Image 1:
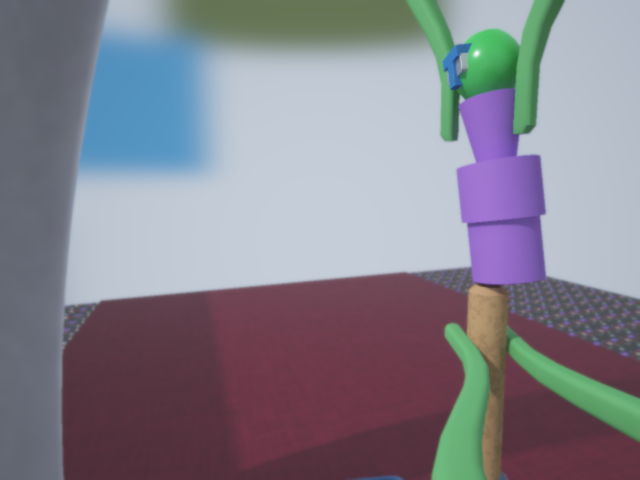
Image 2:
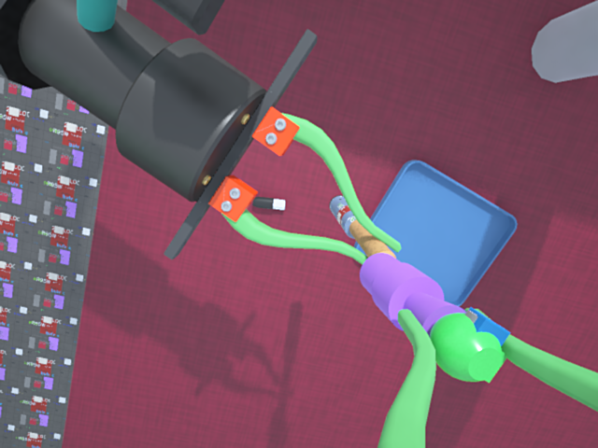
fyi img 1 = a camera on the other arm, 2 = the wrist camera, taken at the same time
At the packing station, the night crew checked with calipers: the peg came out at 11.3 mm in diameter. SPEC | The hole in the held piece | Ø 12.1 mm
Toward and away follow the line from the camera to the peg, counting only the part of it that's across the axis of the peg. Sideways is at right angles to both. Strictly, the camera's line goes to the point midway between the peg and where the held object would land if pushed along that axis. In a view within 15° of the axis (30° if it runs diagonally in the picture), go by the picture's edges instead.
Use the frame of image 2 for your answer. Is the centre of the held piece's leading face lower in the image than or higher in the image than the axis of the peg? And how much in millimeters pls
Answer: 4 mm lower

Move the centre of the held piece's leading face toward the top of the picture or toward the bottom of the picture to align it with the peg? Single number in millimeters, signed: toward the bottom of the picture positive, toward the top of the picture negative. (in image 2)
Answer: -4

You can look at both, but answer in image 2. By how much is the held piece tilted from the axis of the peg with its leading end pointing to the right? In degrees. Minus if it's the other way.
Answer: -6.9

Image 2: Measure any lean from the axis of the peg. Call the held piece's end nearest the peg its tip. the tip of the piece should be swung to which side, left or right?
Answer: right

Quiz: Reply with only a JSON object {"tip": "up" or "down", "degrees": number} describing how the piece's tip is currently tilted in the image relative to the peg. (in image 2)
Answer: {"tip": "down", "degrees": 2.7}

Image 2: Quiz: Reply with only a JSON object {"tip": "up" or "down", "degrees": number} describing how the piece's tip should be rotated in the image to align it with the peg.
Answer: {"tip": "up", "degrees": 2.7}
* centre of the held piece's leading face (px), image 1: [508, 278]
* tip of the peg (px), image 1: [488, 285]
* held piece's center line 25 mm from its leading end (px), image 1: [499, 197]
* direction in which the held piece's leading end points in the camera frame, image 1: [0.11, 0.99, 0.03]
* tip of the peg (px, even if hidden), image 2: [386, 263]
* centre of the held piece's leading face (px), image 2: [379, 272]
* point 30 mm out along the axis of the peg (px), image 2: [409, 291]
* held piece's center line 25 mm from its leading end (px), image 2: [404, 294]
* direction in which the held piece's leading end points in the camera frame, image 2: [-0.19, -0.22, 0.96]
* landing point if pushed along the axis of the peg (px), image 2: [378, 270]
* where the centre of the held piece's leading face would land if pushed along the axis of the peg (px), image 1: [507, 285]

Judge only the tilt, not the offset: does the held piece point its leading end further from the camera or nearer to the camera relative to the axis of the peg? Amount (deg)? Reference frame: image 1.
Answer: 1.0° nearer
